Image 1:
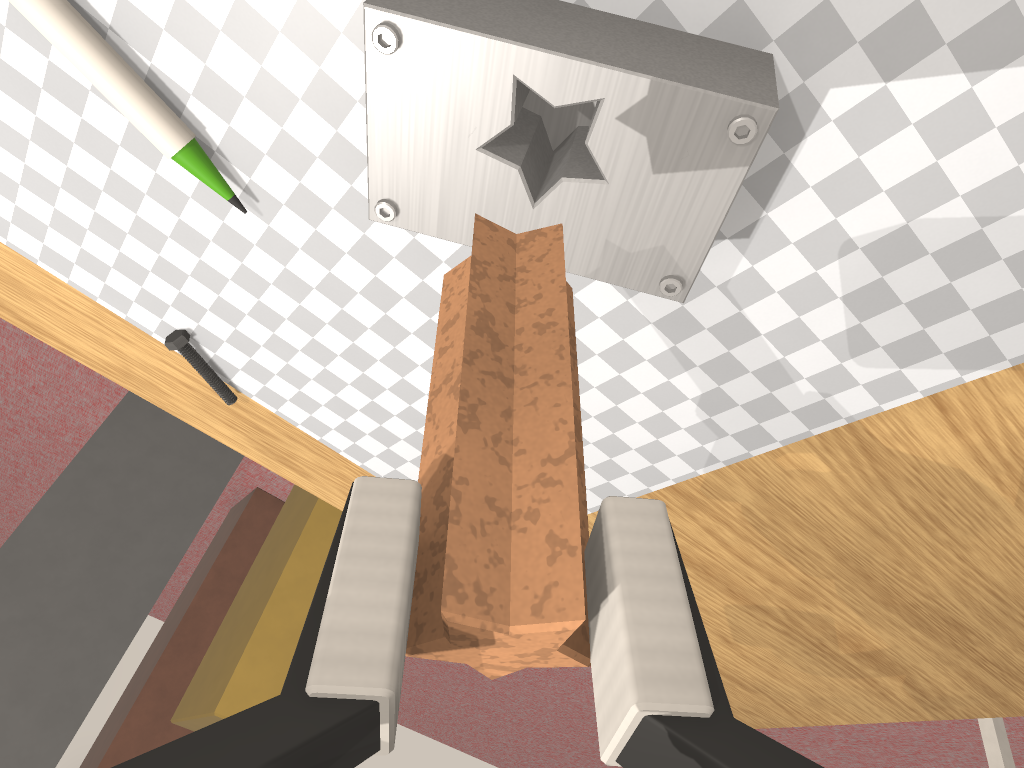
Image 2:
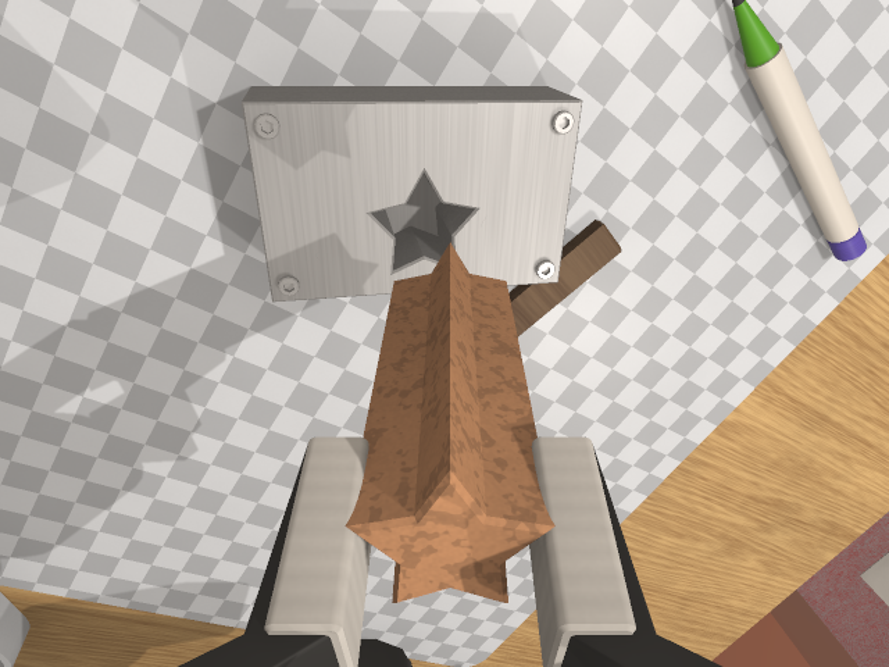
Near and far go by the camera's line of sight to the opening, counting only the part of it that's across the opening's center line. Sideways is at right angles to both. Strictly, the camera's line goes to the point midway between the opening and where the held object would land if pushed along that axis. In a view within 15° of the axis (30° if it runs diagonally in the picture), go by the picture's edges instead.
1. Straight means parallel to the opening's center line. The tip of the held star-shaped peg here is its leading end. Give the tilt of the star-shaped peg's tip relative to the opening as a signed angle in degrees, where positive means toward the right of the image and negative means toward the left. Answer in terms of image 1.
-12°
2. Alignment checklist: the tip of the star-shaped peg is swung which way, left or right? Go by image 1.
left
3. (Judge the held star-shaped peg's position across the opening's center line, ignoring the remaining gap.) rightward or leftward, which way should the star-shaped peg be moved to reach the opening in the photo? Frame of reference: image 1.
leftward
